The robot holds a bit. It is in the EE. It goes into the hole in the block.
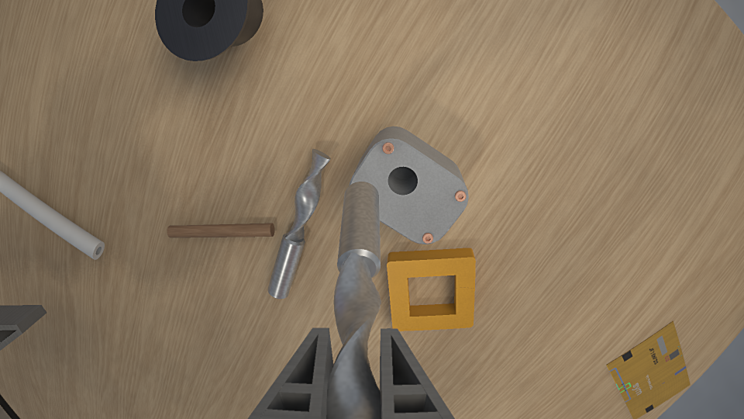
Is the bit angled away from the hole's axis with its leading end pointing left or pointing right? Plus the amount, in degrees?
7.0° left
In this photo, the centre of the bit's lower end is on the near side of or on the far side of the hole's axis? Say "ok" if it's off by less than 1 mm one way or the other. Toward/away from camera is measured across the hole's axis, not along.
ok
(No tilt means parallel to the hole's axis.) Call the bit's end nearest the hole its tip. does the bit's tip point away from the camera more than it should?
no
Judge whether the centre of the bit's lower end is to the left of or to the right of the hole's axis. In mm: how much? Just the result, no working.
14 mm left
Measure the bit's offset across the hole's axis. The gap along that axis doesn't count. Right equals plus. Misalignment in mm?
-14 mm
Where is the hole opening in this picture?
(402, 181)
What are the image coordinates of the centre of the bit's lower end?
(361, 194)
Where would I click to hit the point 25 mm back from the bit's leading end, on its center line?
(359, 240)
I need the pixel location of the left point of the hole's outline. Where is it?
(388, 178)
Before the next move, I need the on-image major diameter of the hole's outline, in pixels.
30
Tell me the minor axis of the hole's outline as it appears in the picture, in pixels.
28
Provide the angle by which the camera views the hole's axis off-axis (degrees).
17.8
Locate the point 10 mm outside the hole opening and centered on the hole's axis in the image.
(402, 189)
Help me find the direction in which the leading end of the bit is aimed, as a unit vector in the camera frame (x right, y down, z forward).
[0.00, -0.56, 0.83]
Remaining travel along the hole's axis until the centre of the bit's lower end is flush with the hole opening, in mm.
25 mm
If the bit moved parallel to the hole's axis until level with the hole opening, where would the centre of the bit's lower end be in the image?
(368, 173)
